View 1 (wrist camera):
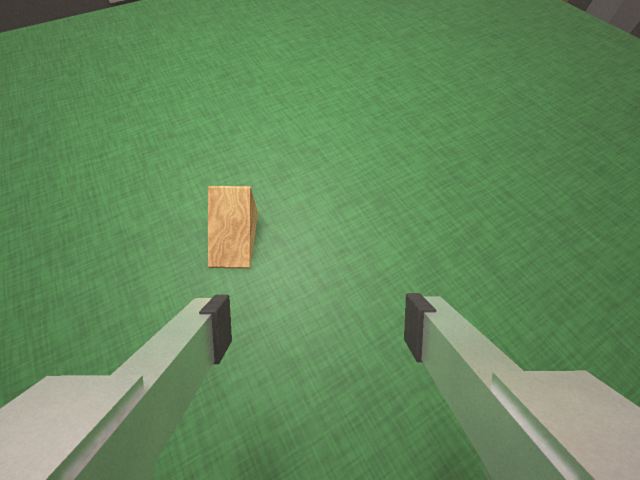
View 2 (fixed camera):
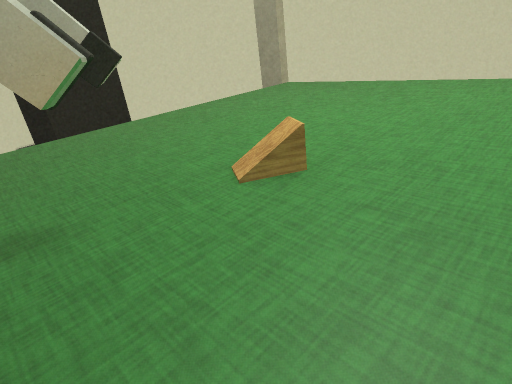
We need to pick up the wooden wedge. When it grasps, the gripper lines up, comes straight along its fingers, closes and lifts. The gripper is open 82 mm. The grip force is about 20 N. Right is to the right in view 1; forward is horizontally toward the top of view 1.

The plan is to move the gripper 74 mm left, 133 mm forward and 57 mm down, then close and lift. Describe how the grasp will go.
It's held firmly, and lifts cleanly.

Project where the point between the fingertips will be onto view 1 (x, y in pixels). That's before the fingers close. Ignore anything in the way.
[231, 180]

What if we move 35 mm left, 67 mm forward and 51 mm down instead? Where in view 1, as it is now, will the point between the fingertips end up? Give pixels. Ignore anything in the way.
[270, 246]

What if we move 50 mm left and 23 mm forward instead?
[219, 273]

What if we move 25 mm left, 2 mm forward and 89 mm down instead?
[283, 350]

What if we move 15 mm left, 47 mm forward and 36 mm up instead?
[284, 191]

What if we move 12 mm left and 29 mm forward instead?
[295, 262]

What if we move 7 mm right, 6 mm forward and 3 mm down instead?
[332, 306]

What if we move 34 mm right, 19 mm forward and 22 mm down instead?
[377, 295]
